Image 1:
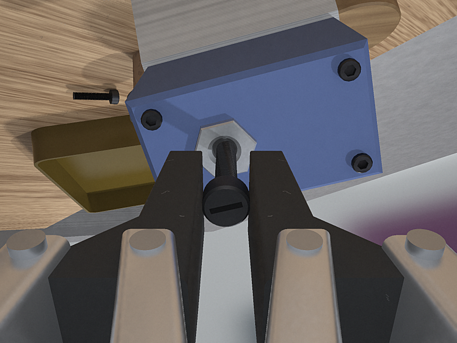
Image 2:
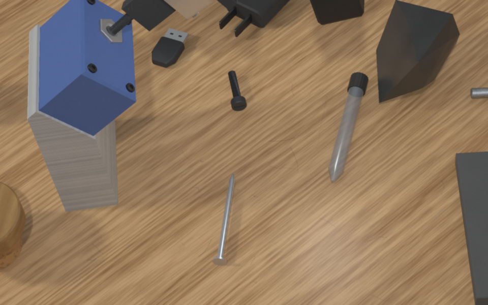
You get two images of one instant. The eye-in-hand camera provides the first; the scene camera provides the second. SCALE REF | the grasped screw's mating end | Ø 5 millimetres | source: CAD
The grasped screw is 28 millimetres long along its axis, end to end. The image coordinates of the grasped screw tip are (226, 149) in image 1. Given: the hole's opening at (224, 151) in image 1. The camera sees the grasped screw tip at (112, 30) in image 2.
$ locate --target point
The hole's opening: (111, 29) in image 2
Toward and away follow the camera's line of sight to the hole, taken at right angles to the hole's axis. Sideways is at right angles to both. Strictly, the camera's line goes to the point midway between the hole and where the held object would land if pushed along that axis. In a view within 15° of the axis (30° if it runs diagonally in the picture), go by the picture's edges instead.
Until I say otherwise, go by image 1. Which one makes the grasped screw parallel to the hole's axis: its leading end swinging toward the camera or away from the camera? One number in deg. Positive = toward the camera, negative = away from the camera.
0
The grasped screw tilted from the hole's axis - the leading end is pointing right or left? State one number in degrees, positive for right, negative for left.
0
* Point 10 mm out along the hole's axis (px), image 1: (224, 168)
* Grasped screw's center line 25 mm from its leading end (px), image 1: (226, 200)
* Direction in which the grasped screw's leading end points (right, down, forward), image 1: [0.00, -0.45, 0.89]
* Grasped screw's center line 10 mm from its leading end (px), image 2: (124, 20)
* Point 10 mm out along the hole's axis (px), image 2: (123, 19)
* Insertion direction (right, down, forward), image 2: [-0.69, 0.49, 0.53]
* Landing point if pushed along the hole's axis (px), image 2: (112, 31)
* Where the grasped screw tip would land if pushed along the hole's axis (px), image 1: (226, 149)
